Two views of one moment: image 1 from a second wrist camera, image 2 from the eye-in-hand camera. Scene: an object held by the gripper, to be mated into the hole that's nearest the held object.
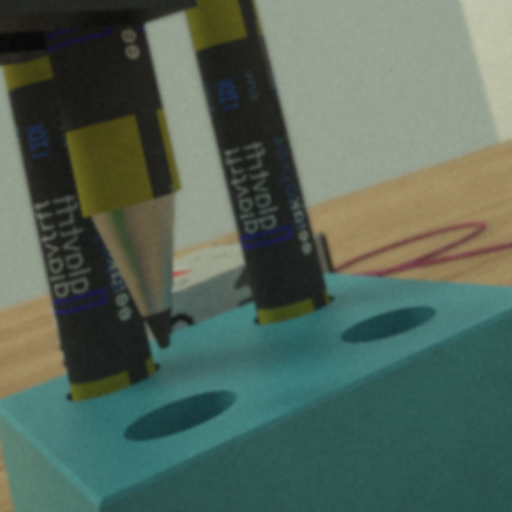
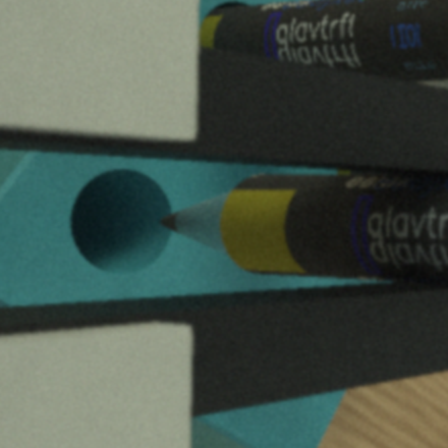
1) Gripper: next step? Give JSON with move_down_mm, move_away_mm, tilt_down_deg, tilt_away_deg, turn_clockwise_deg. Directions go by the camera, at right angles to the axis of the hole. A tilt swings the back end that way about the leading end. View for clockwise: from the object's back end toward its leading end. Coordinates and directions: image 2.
{"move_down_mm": 0.1, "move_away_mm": 0.1, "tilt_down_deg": 0, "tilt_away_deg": 0, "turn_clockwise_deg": 0}
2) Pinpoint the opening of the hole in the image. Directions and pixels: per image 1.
(181, 414)
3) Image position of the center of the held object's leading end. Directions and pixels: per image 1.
(165, 347)
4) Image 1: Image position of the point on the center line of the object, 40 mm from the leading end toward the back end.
(110, 100)
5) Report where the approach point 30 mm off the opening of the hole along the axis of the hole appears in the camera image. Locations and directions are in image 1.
(138, 225)
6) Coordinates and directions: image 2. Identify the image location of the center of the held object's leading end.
(164, 221)
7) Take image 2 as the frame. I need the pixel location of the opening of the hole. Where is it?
(123, 221)
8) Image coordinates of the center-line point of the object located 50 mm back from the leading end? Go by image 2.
(394, 227)
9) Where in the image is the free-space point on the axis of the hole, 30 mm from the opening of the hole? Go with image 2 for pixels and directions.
(247, 224)
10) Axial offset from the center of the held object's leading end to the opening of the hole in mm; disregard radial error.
11 mm
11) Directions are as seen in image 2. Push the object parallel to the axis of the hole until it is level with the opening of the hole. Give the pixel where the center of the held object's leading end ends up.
(123, 220)
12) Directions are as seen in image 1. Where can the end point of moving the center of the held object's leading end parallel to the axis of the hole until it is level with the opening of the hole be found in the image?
(180, 414)
